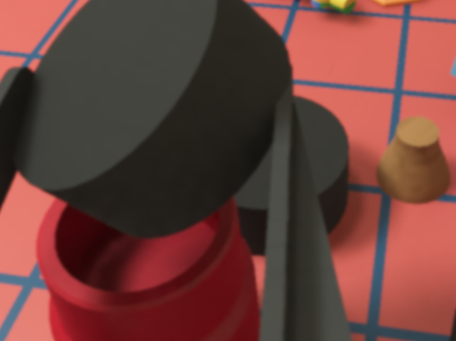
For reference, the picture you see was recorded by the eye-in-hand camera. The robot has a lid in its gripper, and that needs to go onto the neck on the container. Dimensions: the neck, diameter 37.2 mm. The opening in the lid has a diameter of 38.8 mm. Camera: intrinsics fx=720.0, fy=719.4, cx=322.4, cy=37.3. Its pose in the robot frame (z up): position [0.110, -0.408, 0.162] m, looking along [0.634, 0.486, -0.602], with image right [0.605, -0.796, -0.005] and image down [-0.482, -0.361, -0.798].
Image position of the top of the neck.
(138, 220)

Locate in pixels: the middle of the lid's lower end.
(191, 119)

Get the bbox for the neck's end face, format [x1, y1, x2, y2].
[39, 152, 233, 305]

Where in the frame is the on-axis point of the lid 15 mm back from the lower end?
(130, 76)

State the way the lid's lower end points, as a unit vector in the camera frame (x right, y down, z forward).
[0.55, 0.54, 0.64]

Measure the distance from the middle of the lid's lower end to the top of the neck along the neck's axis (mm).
20.9 mm

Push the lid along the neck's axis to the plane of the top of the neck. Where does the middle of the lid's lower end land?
(203, 198)

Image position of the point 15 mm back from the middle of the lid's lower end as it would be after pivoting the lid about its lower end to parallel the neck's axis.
(180, 53)

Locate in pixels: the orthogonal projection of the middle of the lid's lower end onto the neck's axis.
(118, 141)

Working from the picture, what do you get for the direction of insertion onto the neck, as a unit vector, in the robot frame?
[0.00, 0.00, -1.00]

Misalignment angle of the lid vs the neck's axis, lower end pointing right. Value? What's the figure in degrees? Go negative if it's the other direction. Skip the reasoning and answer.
35

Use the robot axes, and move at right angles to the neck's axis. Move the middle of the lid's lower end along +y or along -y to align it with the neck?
+y

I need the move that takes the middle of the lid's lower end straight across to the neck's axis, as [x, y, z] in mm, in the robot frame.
[-11.4, 6.0, 0.0]

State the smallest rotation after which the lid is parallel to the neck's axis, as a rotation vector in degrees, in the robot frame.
[20, 29, 0]

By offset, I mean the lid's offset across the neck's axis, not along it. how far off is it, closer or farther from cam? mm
farther, 1.6 mm

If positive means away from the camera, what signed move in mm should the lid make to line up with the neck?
-1.6 mm

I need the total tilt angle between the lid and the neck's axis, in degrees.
35 degrees
